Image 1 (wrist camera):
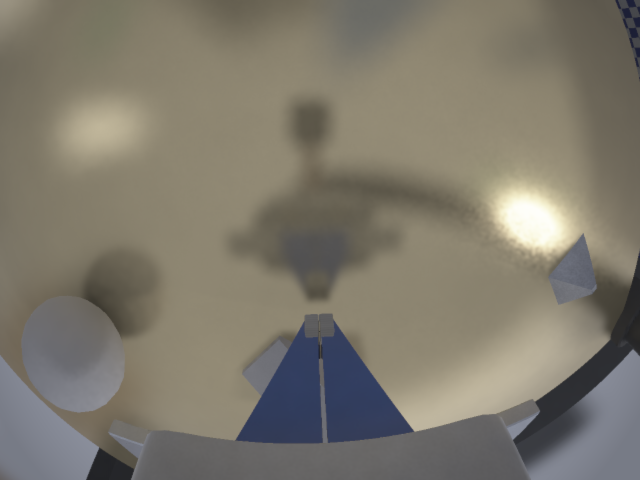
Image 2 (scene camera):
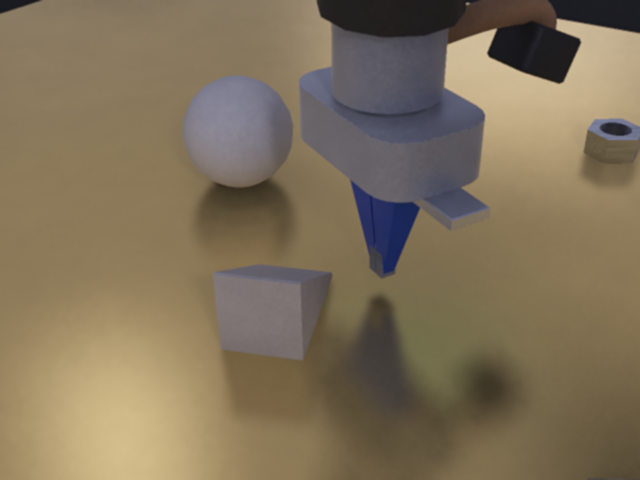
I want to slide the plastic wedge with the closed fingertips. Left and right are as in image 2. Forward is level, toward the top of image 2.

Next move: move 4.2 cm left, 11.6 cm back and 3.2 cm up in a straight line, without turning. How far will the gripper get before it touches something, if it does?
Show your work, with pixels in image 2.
Path of the gripper's tip: [382, 270] to [293, 382]
Height above the table: 1.0 cm to 4.2 cm
Nothing is in the way.
Answer: All the way
